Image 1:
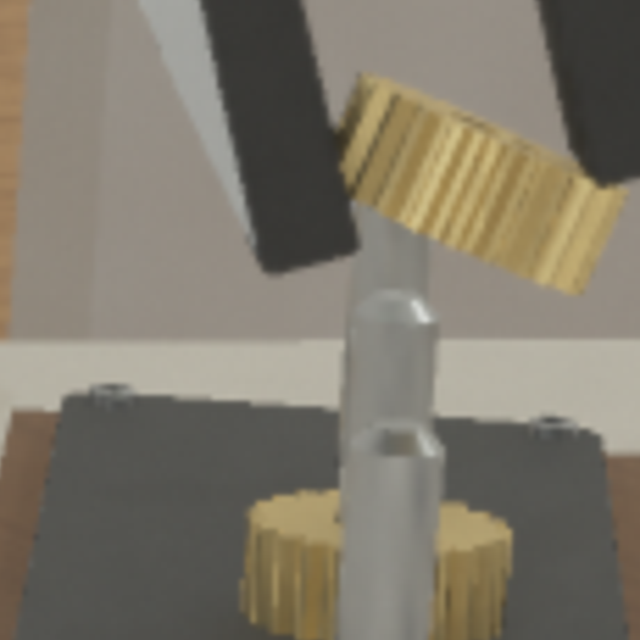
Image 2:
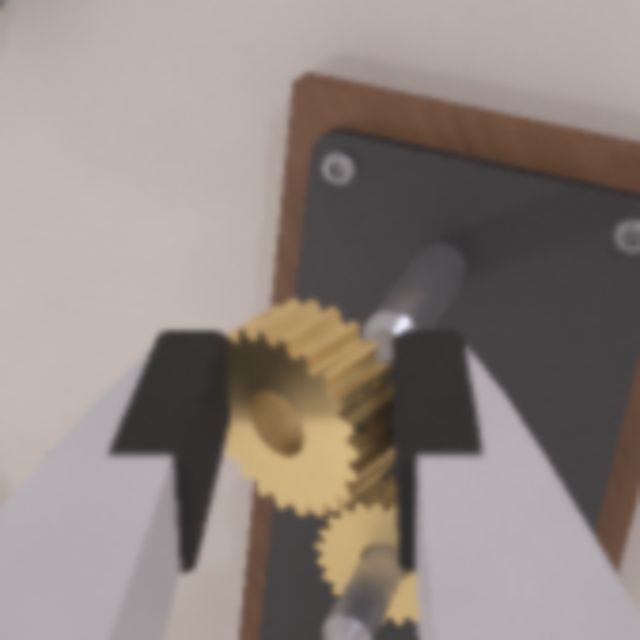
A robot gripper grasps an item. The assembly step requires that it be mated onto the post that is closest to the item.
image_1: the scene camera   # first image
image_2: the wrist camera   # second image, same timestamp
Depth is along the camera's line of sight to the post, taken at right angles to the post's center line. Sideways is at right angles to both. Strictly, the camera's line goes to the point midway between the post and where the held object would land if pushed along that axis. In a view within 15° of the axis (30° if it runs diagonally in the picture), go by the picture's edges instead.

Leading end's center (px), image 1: (449, 235)
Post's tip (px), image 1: (399, 425)
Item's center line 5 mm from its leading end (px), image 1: (473, 181)
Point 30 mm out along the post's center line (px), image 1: (427, 83)
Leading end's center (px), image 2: (327, 390)
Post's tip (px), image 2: (387, 344)
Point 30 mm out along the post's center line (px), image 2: (312, 451)
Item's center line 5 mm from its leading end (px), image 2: (301, 408)
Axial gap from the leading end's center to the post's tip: 17.2 mm
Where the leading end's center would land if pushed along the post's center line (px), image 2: (368, 335)
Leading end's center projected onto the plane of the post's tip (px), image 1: (432, 429)
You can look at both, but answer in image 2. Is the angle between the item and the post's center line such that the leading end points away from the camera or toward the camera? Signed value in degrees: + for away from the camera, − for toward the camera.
-14
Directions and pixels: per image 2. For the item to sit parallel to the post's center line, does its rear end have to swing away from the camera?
No
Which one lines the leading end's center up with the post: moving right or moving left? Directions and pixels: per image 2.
Right
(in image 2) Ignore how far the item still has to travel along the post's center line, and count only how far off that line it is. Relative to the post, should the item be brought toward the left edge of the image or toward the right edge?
It should be brought toward the right edge.
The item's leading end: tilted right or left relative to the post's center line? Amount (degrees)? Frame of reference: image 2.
Right, 15 deg
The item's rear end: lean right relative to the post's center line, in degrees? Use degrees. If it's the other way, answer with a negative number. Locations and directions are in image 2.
-15
